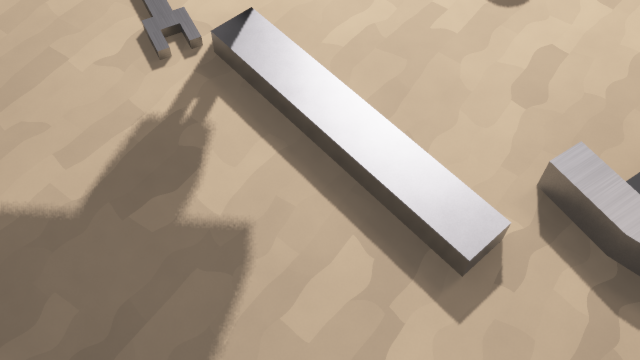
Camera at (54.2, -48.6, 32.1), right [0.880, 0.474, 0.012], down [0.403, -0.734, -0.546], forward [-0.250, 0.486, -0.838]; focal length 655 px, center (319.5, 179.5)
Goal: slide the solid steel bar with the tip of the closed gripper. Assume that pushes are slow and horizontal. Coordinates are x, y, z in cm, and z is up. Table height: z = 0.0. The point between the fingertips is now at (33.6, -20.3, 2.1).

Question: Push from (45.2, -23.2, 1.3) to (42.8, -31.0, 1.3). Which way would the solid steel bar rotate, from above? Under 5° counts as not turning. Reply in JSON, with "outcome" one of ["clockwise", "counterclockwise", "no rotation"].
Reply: {"outcome": "counterclockwise"}
